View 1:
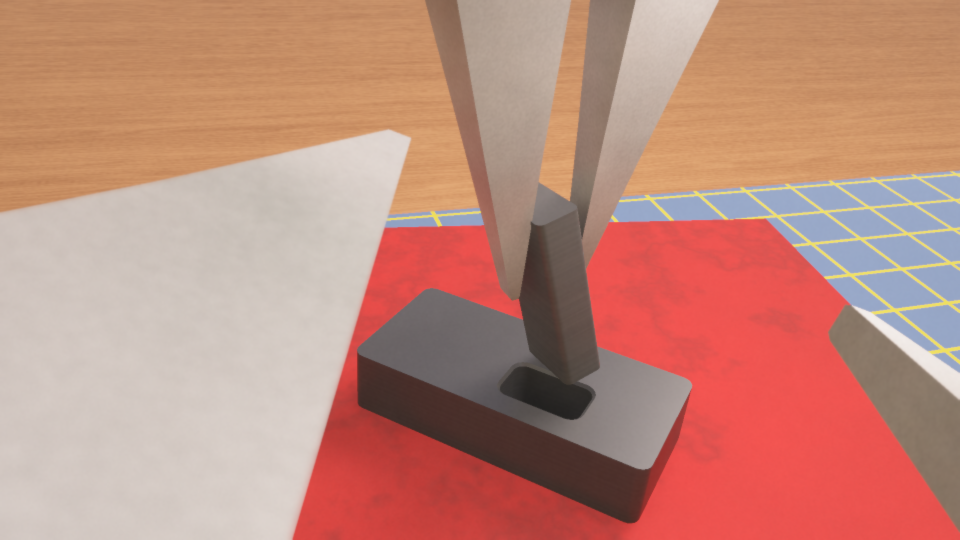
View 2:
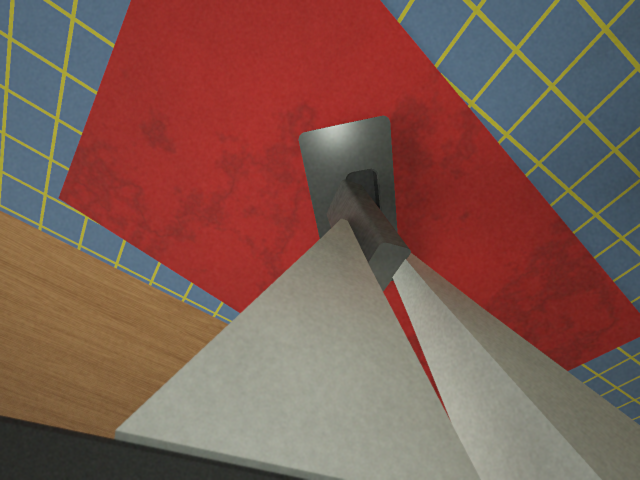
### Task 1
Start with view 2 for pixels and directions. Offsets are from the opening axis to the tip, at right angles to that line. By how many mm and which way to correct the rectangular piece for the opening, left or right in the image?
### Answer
10 mm right

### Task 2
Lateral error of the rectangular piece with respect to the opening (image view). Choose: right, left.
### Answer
Left

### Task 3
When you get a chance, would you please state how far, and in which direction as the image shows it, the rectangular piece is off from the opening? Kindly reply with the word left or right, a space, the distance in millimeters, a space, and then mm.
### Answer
left 10 mm

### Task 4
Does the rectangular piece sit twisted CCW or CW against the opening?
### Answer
It sits twisted 32° CW.

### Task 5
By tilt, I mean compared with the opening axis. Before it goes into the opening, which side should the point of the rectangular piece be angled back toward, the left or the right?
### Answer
It should be angled back toward the right.

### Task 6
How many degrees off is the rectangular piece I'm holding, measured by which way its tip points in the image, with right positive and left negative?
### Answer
-8°

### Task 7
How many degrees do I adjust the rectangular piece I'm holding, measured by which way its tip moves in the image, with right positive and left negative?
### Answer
8°

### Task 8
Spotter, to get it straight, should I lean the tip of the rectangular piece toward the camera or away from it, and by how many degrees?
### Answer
Away from the camera, 13°
